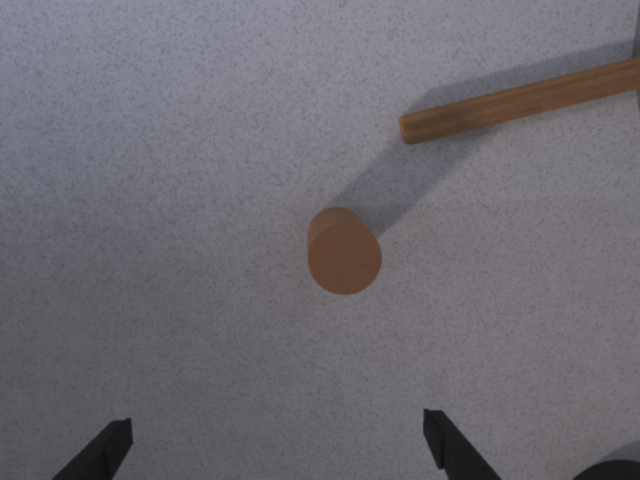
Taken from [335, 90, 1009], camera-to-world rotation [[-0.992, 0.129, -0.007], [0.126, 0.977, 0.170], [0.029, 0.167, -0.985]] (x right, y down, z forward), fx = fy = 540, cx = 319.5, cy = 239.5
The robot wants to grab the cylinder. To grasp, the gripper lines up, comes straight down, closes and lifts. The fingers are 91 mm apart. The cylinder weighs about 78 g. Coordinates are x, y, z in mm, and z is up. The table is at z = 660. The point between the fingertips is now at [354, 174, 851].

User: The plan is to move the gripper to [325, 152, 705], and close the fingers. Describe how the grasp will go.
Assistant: It's held firmly, and lifts cleanly.

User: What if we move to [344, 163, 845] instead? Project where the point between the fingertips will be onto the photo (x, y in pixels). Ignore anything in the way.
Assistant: [305, 379]

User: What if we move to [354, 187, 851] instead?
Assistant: [284, 461]

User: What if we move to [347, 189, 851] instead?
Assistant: [306, 464]

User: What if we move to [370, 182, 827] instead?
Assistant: [241, 417]

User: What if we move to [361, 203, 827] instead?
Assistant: [275, 465]

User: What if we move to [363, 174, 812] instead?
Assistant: [260, 376]

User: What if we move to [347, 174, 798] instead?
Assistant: [303, 357]

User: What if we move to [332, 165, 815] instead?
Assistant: [336, 346]
